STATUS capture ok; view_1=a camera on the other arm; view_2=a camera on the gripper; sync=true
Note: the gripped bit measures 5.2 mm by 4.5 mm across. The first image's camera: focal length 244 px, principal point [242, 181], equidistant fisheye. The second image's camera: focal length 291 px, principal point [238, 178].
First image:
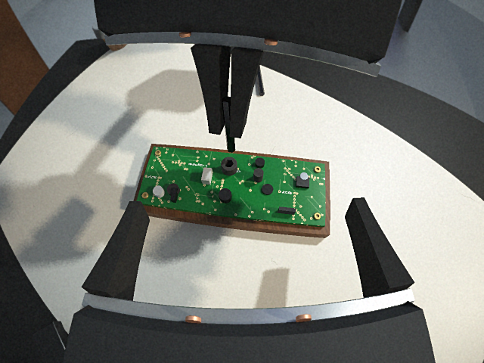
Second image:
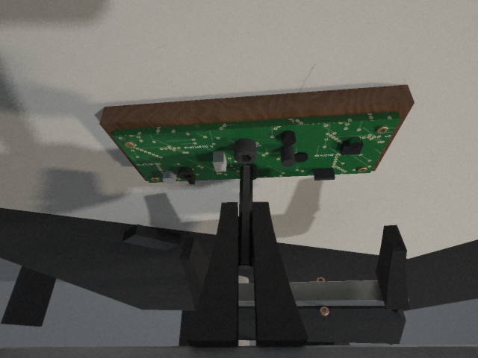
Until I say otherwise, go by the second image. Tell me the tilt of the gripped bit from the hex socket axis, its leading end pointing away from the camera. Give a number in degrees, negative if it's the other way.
4
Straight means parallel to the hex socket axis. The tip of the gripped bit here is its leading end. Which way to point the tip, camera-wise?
Toward the camera.
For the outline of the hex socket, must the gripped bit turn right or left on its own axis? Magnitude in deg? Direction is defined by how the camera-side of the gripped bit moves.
Unclear from this view: somewhere between 15° left and 17° right. I'd look again from closer, or from another side.
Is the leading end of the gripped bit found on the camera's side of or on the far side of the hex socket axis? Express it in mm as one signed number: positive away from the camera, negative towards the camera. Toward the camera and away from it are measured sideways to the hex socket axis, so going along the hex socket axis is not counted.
-5.3
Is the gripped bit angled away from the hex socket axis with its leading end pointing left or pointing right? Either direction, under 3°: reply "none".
none
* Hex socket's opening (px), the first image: [228, 163]
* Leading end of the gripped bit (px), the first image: [231, 149]
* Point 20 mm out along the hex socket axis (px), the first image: [226, 145]
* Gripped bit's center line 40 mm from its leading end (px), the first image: [226, 100]
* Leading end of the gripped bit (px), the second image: [246, 167]
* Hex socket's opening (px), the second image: [245, 158]
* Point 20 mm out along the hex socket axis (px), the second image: [245, 199]
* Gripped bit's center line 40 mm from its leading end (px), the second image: [245, 264]
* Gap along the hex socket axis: 7.9 mm
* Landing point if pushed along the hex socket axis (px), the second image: [246, 151]
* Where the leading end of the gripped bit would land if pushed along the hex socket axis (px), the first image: [231, 156]
